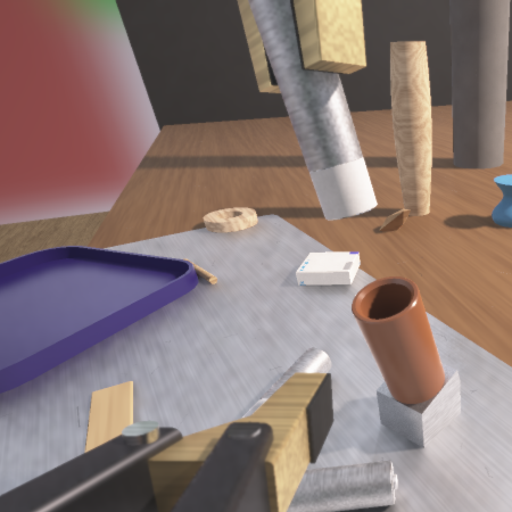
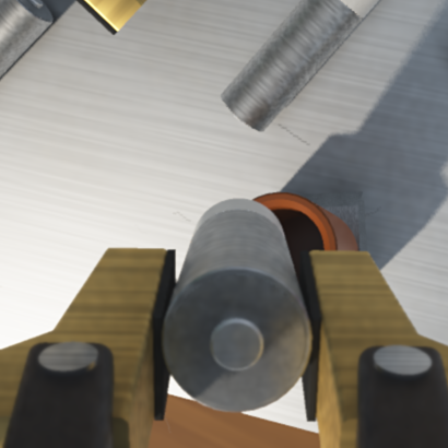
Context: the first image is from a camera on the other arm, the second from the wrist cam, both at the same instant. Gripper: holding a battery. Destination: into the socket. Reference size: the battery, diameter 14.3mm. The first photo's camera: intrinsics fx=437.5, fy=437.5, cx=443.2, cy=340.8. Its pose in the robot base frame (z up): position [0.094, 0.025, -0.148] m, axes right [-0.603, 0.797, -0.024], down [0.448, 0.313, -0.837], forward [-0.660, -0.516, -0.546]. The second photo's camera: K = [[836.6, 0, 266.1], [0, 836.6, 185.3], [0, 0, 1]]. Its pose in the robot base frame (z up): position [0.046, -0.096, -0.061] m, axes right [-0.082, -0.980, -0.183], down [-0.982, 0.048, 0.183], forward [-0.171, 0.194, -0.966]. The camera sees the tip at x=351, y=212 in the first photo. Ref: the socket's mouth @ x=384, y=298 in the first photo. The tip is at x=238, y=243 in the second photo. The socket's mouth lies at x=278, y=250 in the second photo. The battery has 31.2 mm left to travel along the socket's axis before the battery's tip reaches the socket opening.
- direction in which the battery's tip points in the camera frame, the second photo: [-0.03, -0.12, 0.99]
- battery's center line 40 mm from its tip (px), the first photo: x=294, y=37
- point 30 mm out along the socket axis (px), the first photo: x=352, y=215
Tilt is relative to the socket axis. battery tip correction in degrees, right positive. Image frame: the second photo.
13
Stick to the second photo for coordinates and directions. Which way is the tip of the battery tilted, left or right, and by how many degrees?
Left, 13 degrees
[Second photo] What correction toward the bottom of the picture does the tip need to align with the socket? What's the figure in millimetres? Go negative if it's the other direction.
+0.1
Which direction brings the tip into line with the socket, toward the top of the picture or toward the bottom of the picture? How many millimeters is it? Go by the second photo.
down, 0.1 mm
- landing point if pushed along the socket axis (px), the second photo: x=276, y=249
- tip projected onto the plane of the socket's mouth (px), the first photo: x=385, y=298
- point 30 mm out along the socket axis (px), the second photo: x=243, y=244
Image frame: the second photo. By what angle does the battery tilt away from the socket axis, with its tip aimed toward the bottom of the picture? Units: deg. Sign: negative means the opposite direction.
-13
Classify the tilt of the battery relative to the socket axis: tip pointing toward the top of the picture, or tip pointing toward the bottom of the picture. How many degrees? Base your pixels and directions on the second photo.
up, 13°
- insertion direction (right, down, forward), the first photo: [0.19, 0.68, 0.71]
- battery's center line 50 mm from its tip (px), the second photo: x=236, y=341
